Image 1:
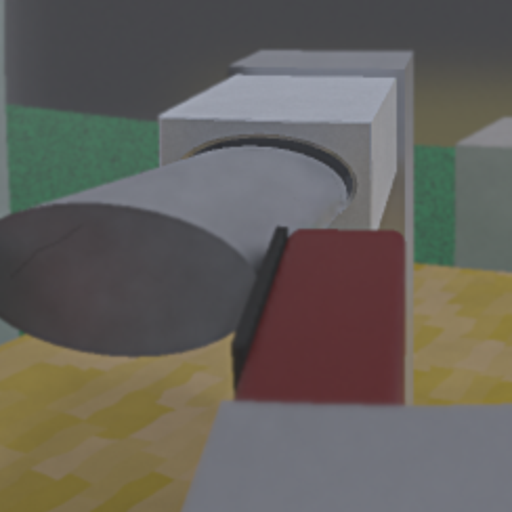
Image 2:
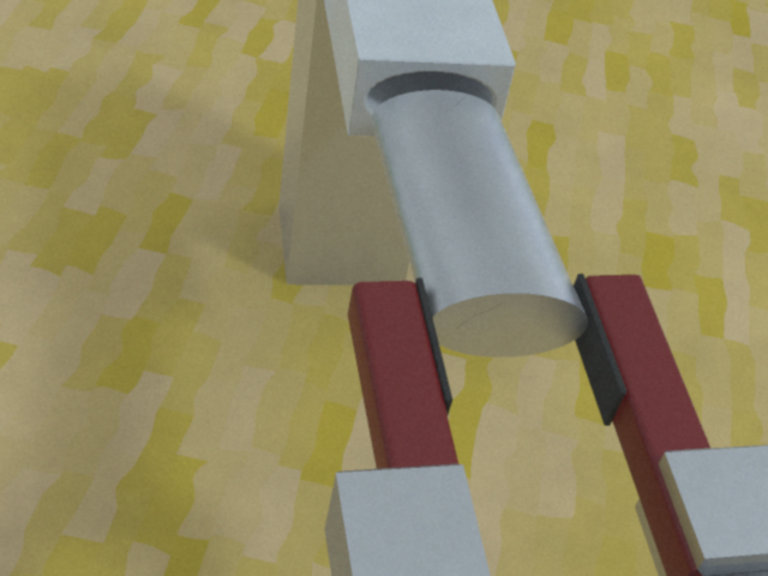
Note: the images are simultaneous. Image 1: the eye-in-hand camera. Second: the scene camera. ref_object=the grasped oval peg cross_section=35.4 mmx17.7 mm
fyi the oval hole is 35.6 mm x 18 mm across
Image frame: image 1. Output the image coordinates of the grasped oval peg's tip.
[255, 191]
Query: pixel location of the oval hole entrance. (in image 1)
[263, 182]
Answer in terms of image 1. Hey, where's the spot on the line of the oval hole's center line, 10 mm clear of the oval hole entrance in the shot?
[253, 193]
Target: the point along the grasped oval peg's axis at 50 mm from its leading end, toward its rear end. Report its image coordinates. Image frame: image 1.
[189, 231]
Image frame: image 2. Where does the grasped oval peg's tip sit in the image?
[435, 119]
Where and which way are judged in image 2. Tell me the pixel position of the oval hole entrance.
[430, 101]
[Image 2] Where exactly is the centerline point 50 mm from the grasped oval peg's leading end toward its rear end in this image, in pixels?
[473, 225]
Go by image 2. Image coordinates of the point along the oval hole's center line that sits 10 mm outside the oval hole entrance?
[436, 122]
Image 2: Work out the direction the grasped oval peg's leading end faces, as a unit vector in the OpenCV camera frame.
[-0.14, -0.61, 0.78]
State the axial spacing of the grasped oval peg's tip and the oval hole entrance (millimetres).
9 mm
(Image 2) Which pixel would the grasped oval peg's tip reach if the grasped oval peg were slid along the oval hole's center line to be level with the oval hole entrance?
[430, 101]
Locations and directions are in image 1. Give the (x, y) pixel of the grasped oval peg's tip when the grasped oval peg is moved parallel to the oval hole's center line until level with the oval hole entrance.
[263, 182]
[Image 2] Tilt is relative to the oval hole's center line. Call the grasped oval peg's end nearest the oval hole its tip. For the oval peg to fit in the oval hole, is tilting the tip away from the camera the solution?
No
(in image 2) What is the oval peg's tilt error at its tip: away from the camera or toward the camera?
The tip is off by 6° away from the camera.
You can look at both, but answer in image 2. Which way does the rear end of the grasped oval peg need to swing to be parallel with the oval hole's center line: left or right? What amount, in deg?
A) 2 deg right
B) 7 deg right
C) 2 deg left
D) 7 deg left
C
